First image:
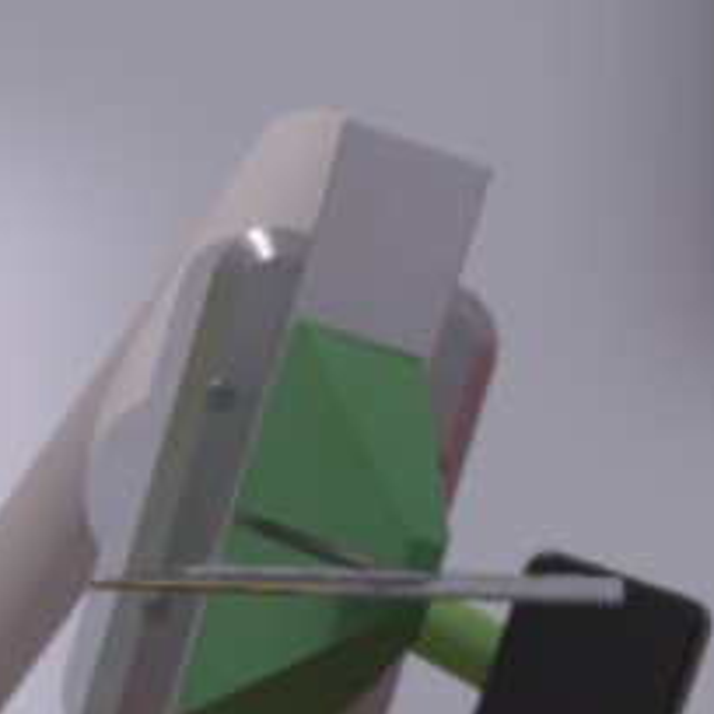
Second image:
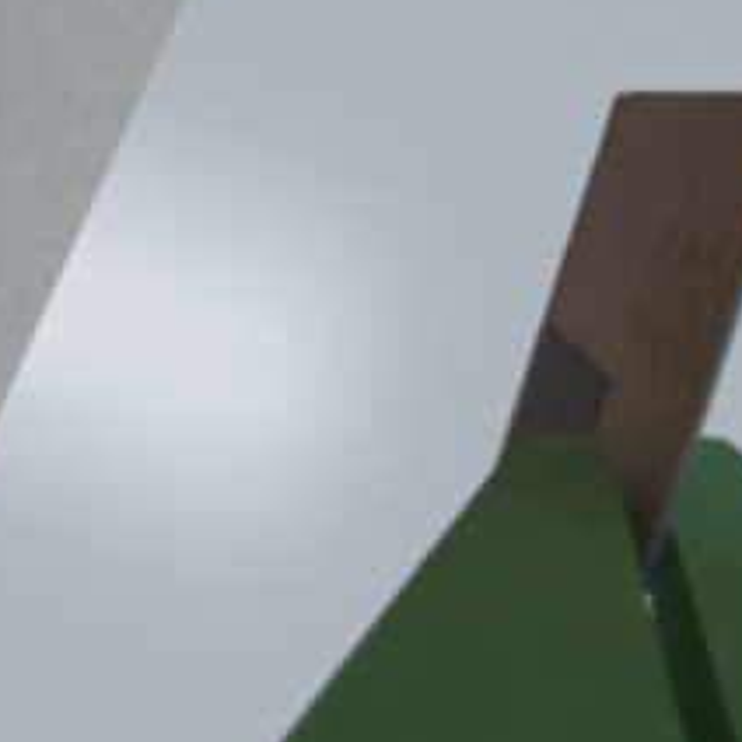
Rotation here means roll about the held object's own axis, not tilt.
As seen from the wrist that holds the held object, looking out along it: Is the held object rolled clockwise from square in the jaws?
Yes
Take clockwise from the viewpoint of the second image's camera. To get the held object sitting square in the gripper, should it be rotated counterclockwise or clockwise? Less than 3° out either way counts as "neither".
Counterclockwise
